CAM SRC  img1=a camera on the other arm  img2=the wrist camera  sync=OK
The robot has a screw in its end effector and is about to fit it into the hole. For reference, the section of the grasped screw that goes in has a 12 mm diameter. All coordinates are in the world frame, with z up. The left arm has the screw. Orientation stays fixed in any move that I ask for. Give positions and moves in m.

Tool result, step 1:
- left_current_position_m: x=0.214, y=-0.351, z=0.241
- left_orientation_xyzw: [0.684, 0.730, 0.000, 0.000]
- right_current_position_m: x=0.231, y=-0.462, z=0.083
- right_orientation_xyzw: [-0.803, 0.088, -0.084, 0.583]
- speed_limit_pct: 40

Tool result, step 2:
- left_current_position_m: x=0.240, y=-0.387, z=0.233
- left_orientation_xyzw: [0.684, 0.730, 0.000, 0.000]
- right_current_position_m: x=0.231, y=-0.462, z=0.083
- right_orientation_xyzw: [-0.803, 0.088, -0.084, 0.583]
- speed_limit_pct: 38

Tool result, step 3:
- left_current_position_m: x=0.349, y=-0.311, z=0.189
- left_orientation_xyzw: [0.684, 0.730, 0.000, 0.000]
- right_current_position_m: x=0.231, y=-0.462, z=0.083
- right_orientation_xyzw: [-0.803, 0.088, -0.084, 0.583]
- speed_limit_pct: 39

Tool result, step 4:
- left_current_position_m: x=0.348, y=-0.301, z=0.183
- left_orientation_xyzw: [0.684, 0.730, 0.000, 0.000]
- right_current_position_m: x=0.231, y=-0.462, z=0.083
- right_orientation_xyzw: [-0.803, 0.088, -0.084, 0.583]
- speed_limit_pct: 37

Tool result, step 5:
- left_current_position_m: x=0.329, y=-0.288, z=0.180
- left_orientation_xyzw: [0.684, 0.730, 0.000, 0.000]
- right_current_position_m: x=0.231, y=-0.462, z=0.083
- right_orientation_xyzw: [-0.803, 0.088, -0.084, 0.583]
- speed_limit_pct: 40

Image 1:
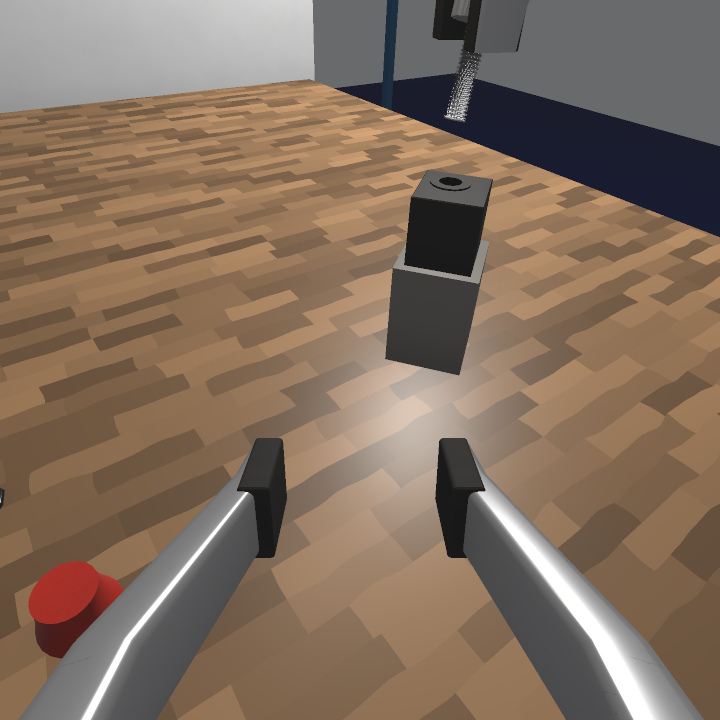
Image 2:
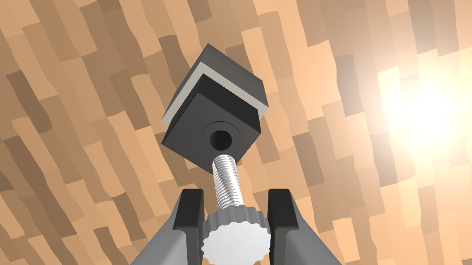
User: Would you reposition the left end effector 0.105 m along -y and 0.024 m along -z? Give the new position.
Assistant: x=0.329, y=-0.393, z=0.156
